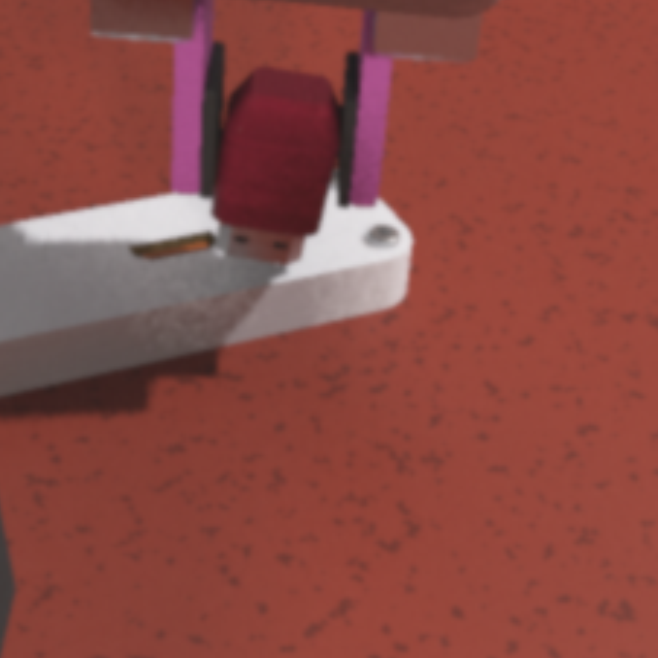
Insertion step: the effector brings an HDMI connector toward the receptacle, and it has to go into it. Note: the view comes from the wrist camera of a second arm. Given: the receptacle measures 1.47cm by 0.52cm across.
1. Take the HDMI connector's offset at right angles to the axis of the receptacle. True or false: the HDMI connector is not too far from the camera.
True
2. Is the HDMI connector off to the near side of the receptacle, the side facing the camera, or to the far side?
near
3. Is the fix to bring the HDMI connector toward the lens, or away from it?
Away from the lens, 6 mm.
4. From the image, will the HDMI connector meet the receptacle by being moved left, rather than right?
Yes
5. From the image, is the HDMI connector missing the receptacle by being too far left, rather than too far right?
No
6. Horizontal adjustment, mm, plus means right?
-13 mm
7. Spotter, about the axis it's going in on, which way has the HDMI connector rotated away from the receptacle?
Clockwise
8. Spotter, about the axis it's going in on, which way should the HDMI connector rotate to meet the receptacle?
Counterclockwise
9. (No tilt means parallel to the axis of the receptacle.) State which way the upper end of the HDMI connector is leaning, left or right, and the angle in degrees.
Right, 5 degrees
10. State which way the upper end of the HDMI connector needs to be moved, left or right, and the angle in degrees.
Left, 5 degrees
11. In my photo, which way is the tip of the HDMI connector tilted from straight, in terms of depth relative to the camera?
Away from the camera
